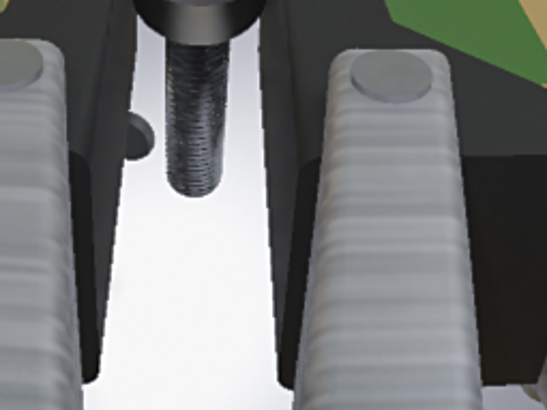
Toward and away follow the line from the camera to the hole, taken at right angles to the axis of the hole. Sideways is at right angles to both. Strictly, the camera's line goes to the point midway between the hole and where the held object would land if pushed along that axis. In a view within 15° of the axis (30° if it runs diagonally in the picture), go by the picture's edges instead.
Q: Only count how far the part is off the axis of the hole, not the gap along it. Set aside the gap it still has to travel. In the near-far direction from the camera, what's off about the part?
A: It's too near the camera.

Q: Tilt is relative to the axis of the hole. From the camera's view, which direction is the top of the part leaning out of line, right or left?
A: Left

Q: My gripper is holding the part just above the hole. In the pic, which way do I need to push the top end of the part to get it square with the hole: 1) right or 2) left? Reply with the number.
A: 1

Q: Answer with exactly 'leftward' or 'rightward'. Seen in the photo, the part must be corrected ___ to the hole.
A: leftward

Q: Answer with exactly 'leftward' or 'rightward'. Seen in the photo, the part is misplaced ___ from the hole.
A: rightward
